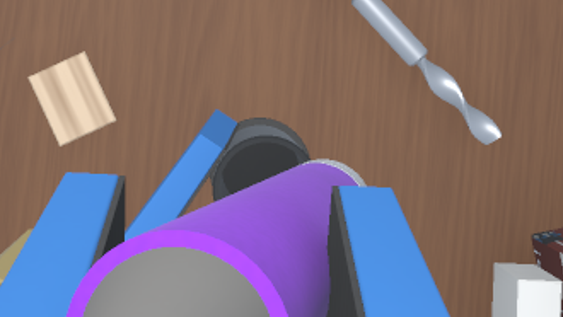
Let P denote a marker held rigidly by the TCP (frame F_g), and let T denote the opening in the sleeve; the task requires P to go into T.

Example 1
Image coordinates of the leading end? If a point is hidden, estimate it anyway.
(323, 207)
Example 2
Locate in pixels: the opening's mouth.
(266, 189)
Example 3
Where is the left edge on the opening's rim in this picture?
(219, 189)
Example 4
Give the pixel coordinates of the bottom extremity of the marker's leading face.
(323, 250)
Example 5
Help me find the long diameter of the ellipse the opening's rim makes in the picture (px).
94 px
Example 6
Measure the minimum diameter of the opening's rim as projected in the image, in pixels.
93 px
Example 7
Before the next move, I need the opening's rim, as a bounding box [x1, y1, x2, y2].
[219, 142, 312, 236]
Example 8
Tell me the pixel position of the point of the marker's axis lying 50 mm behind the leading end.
(279, 250)
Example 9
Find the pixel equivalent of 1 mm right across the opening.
5.7
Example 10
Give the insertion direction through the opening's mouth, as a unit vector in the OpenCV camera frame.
[-0.01, 0.02, 1.00]
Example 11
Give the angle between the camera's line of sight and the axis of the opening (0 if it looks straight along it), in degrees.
7 degrees
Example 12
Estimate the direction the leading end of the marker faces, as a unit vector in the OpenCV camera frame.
[0.18, 0.05, 0.98]
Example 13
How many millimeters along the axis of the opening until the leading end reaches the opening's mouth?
Unclear when looking along the axis: probably 0 to 15 mm. A side view would help.
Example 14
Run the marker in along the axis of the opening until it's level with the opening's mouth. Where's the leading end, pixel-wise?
(317, 198)
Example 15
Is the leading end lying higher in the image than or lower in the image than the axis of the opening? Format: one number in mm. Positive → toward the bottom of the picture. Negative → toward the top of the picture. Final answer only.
1.7
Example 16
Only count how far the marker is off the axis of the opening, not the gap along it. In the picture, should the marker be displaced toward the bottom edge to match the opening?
No
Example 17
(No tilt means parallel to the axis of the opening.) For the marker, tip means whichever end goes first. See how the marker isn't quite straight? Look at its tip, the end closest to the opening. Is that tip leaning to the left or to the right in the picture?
Right
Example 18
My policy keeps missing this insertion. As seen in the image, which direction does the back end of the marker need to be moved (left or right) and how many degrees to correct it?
Right, 11 degrees
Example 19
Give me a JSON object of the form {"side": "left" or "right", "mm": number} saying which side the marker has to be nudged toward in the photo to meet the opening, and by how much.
{"side": "left", "mm": 9.1}
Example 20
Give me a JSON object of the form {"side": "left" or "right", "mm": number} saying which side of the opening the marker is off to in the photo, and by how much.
{"side": "right", "mm": 9.1}
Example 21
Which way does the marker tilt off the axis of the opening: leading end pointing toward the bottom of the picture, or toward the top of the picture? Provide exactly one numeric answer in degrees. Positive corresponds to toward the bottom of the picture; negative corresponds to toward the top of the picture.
2
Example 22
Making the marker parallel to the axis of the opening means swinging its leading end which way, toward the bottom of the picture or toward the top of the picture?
up
